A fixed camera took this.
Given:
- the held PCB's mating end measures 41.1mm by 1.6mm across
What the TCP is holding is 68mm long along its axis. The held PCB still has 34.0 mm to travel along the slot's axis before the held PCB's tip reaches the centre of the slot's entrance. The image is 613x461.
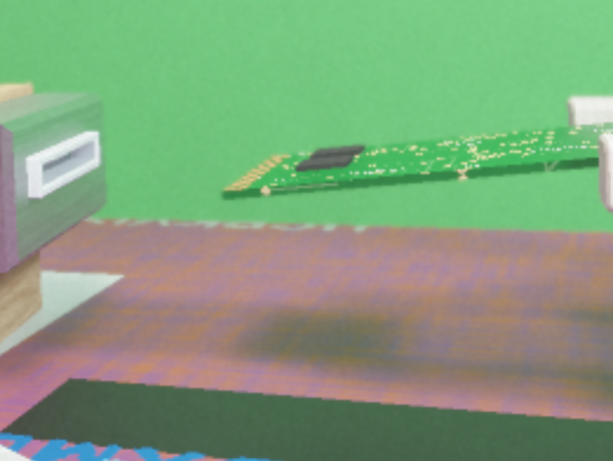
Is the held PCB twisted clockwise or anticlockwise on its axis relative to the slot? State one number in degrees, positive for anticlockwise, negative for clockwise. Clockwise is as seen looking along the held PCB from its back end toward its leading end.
1

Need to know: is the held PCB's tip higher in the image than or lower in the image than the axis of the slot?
Lower

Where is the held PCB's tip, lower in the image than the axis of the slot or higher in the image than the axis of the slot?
Lower

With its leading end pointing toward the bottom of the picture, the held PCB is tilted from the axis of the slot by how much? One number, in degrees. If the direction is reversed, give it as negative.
5

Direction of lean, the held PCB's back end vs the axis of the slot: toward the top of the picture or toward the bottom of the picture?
Up

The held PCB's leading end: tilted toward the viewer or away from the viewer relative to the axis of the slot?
Away

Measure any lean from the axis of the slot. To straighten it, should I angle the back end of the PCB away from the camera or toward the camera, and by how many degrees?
Away from the camera, 6 degrees

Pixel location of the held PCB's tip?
[248, 176]

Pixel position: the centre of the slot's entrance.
[72, 162]

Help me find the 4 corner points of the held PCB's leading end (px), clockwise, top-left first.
[221, 190], [270, 156], [272, 164], [222, 200]

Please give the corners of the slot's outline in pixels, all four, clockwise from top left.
[42, 166], [97, 141], [98, 158], [43, 187]

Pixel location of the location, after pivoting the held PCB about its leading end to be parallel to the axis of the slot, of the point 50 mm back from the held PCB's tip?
[541, 176]

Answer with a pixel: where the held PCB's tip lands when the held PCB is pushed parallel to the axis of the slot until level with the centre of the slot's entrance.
[70, 176]

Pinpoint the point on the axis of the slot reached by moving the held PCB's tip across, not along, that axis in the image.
[249, 161]

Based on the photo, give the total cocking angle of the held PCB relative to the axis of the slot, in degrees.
8 degrees
